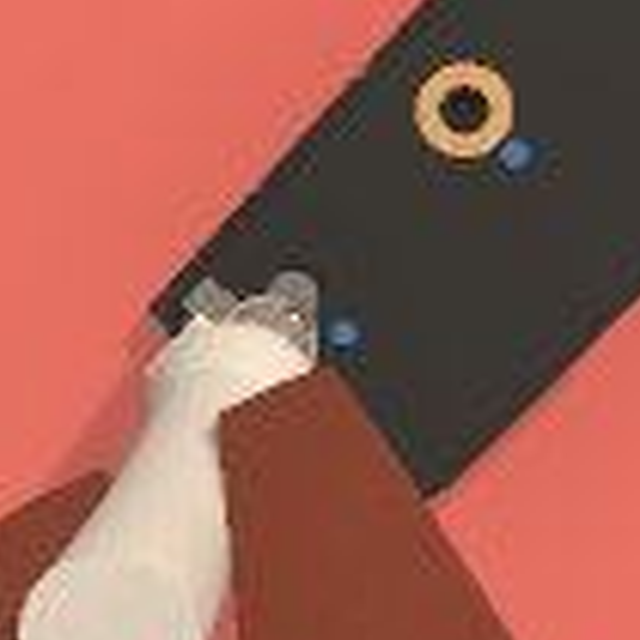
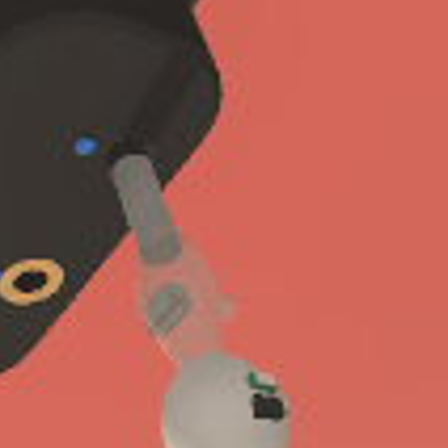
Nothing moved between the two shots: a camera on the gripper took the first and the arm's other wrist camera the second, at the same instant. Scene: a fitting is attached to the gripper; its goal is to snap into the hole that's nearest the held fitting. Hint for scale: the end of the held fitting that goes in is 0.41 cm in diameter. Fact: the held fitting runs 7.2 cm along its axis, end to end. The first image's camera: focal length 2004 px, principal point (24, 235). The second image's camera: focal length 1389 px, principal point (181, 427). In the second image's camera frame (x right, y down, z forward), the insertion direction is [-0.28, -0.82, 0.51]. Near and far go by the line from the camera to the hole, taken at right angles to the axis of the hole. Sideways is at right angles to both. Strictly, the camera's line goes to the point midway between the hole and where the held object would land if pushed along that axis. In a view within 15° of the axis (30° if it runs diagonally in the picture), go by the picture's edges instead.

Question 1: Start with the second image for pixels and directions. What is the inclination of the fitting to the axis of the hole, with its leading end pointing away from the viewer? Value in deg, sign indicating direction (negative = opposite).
0
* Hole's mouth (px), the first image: (296, 291)
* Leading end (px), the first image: (293, 295)
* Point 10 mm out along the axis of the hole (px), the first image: (280, 320)
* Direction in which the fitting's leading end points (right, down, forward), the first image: [0.25, -0.20, 0.95]
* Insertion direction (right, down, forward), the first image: [0.25, -0.20, 0.95]
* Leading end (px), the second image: (131, 167)
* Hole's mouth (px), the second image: (126, 156)
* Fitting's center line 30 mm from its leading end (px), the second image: (216, 403)
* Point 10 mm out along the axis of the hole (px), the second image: (153, 228)
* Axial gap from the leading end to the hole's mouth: 2 mm
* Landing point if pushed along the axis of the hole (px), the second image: (127, 156)
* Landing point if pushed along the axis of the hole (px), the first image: (295, 291)
